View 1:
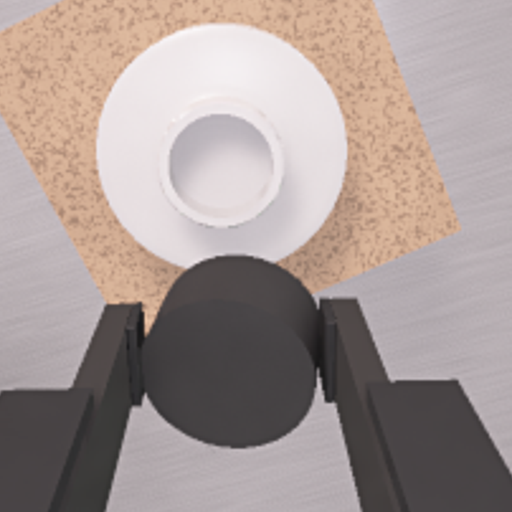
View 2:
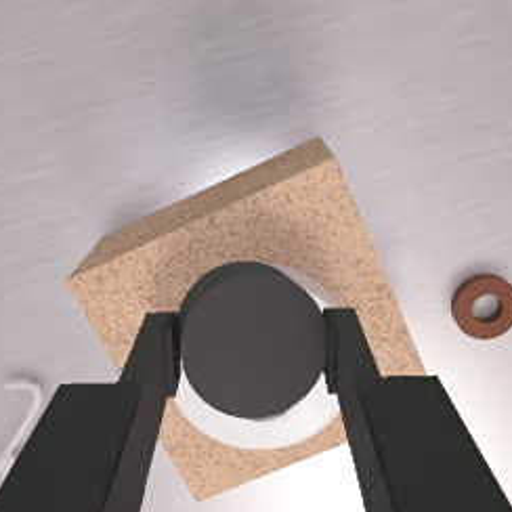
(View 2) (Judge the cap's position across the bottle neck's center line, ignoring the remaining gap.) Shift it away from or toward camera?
Away

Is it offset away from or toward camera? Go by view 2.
Toward

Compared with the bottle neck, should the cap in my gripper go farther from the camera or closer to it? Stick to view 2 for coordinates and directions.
It should go farther from the camera.

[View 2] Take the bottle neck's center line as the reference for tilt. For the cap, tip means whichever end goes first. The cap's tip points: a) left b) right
a

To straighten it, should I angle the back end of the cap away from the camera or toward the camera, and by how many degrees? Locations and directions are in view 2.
Away from the camera, 8 degrees

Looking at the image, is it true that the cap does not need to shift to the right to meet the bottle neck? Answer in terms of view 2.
No
